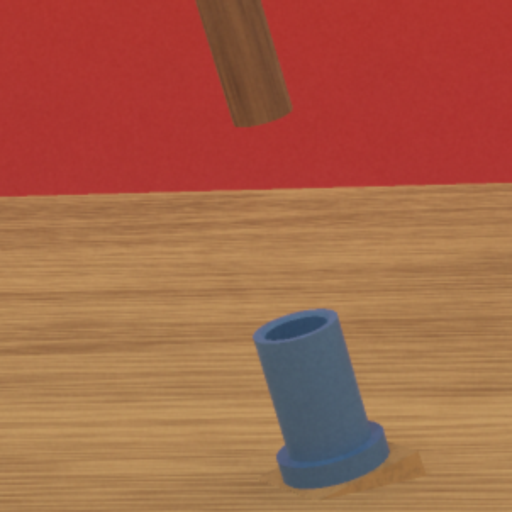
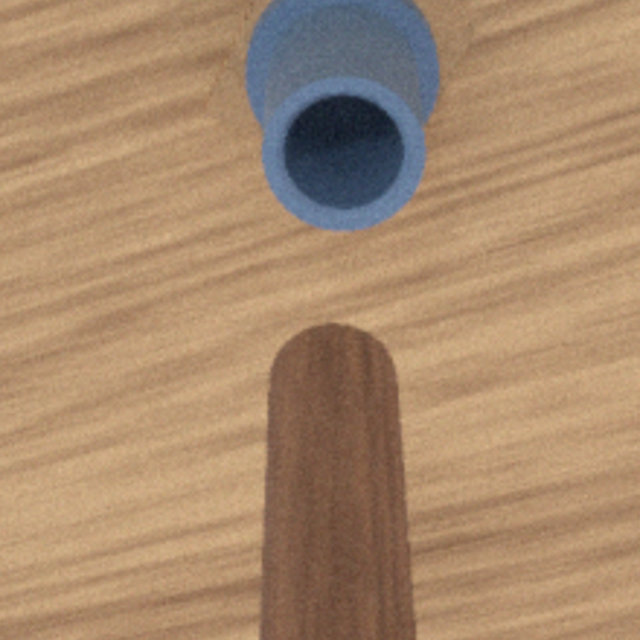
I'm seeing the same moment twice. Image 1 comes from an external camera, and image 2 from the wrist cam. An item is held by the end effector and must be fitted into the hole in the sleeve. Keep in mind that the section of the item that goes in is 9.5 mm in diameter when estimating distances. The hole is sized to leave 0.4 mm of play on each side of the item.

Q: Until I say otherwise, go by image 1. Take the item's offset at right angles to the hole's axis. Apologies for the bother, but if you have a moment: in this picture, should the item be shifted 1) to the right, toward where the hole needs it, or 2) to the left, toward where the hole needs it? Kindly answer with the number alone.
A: 2

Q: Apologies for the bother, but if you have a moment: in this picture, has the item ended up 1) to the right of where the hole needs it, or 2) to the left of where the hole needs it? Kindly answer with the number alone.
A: 1

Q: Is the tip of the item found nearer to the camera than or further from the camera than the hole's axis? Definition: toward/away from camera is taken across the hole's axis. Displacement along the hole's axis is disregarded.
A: Further
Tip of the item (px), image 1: (263, 116)
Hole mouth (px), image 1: (295, 325)
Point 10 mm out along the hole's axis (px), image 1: (277, 267)
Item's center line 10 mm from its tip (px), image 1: (244, 54)
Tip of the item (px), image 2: (333, 382)
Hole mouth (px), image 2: (343, 155)
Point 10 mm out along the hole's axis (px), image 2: (344, 197)
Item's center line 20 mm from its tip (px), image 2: (335, 507)
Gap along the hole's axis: 32.8 mm
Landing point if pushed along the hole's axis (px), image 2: (332, 219)
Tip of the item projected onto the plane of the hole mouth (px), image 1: (319, 311)

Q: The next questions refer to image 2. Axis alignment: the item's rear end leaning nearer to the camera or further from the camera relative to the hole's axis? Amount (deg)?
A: 1° nearer
